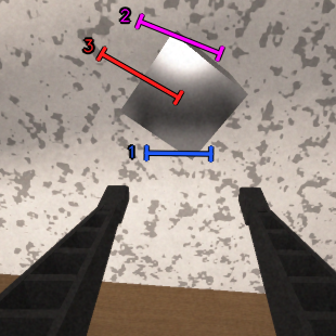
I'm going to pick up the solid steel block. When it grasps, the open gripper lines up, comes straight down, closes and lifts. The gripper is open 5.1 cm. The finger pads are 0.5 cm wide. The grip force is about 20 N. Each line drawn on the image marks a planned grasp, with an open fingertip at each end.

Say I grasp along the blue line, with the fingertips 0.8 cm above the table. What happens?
The fingers miss it, and close on air.
